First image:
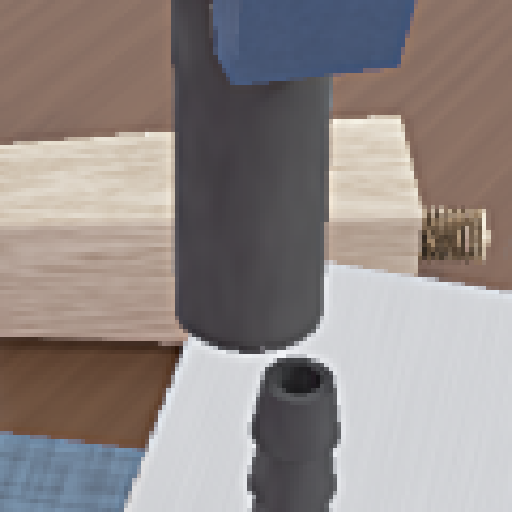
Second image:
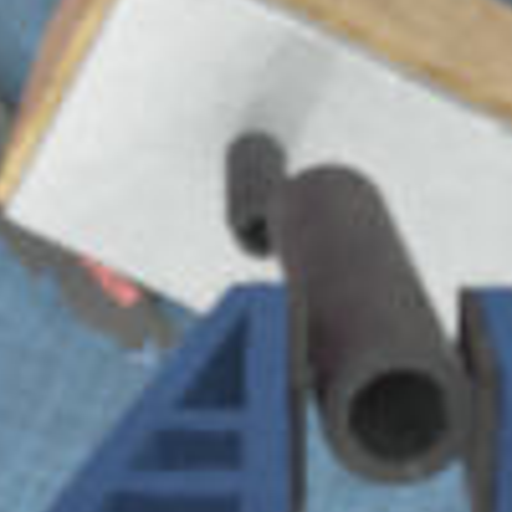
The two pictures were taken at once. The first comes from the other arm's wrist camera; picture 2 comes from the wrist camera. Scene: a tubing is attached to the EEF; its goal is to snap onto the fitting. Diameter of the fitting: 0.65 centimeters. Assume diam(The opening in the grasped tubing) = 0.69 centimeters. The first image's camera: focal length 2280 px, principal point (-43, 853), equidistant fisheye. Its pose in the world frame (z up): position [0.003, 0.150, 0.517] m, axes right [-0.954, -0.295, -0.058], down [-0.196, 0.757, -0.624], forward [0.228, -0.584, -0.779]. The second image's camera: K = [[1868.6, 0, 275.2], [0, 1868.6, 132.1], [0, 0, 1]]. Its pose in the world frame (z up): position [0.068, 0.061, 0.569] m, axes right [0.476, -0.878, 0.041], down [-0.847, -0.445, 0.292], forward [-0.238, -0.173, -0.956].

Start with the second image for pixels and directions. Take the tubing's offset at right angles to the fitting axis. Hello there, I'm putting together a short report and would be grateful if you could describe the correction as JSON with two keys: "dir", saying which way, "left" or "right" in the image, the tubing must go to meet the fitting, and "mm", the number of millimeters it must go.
{"dir": "left", "mm": 6}
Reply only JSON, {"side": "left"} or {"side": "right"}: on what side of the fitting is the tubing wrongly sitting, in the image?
{"side": "right"}
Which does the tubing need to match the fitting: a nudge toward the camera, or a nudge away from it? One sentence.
It needs a nudge away from the camera.
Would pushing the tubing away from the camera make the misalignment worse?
No
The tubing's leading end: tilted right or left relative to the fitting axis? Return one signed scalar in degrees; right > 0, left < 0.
-3
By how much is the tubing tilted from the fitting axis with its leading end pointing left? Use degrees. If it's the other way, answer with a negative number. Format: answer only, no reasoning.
3
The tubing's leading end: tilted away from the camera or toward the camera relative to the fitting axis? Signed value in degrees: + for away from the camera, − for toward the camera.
-1
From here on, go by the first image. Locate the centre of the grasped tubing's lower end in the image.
(248, 312)
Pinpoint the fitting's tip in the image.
(298, 379)
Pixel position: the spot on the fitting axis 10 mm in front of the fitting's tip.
(304, 262)
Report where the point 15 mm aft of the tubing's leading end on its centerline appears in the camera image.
(251, 126)
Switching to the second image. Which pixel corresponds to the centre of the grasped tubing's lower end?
(327, 218)
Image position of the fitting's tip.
(261, 233)
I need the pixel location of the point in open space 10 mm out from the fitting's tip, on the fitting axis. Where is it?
(266, 276)
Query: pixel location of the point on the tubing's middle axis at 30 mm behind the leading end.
(381, 365)
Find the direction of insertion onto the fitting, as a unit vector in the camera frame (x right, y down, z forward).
[-0.04, -0.29, 0.96]
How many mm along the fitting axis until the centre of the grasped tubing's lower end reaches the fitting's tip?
2 mm
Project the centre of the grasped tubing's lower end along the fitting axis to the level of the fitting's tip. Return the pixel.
(326, 211)
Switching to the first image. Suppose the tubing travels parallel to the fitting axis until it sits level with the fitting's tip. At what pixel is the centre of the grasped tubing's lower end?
(248, 334)
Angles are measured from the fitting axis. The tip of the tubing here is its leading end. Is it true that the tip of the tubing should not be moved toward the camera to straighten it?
Yes
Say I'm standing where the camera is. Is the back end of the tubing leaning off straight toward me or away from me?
Away
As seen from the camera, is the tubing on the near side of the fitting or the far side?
far
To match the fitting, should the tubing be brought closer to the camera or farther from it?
Closer
